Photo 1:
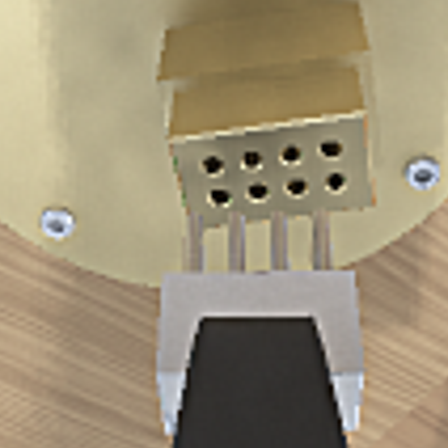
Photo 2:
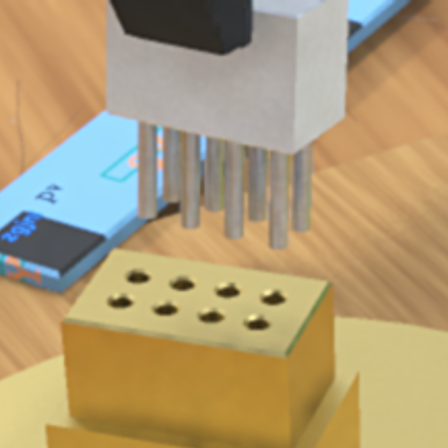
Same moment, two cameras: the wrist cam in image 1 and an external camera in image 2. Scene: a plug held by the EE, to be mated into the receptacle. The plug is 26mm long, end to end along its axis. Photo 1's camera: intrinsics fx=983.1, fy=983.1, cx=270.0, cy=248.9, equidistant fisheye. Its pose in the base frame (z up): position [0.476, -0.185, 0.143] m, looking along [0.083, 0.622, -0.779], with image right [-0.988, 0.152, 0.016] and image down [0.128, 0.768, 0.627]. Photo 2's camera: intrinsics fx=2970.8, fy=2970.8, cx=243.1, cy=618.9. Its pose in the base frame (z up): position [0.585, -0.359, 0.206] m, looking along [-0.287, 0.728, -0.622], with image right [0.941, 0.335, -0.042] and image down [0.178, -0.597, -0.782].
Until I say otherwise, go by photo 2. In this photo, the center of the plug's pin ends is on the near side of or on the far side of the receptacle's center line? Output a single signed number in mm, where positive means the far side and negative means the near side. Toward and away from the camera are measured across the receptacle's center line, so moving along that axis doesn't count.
1

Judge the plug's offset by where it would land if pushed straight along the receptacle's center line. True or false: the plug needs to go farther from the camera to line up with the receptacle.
False

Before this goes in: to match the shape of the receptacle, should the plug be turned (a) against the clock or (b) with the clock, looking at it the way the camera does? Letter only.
a

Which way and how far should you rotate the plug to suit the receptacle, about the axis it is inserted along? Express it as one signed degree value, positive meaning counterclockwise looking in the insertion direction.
+8°

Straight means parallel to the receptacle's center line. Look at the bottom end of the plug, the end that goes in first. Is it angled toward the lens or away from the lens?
toward

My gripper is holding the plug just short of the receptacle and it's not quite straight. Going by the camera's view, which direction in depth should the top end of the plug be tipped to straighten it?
Toward the camera

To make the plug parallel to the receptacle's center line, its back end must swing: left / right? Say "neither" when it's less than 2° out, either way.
Left

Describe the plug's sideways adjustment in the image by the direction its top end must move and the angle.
Left, 4°
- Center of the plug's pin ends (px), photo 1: (257, 231)
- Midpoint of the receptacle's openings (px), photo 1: (274, 175)
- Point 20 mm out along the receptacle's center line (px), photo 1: (278, 275)
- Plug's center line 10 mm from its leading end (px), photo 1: (258, 292)
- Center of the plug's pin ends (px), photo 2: (223, 221)
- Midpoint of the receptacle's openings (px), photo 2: (197, 299)
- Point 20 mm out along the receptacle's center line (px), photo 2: (187, 130)
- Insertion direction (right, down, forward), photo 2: [0.04, 0.78, 0.62]
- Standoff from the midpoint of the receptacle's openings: 9 mm
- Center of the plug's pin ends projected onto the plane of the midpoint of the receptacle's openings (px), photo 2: (227, 293)
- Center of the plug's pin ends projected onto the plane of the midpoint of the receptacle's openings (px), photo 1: (256, 190)

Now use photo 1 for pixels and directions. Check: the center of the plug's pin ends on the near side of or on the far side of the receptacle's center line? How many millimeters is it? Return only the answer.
2 mm to the far side

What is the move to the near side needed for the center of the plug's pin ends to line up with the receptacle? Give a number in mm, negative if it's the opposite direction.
2

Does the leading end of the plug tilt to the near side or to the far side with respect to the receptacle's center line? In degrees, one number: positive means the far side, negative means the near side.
-8

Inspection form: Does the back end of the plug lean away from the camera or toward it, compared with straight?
The back end leans 8° away from the camera.
